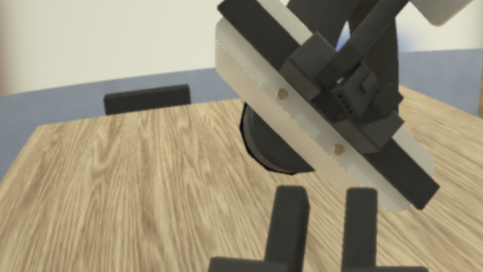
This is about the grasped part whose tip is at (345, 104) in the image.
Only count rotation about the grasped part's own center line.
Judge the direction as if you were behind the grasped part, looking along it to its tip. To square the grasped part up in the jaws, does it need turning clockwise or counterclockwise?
clockwise

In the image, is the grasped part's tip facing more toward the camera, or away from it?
toward

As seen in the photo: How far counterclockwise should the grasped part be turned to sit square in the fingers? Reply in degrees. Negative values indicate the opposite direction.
15

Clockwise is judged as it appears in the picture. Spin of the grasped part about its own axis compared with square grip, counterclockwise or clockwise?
clockwise

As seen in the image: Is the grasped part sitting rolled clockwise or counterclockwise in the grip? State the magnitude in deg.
clockwise, 15 degrees
